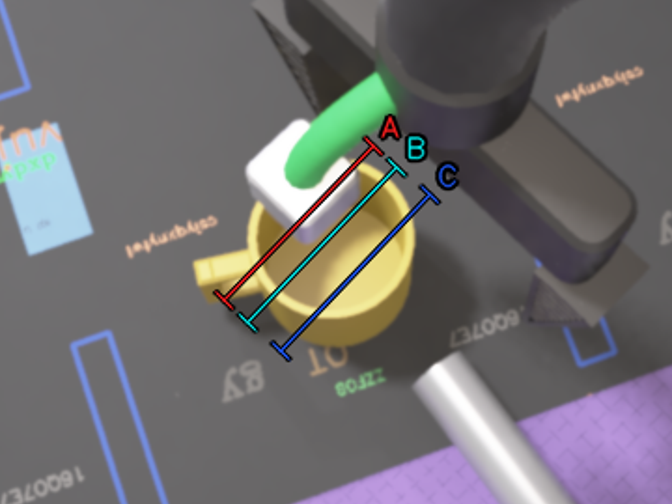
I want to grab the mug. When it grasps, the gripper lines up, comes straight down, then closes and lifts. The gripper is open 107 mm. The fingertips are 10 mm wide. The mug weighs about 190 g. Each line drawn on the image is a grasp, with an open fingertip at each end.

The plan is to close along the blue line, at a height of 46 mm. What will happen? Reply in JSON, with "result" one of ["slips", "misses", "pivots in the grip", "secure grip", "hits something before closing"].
{"result": "secure grip"}
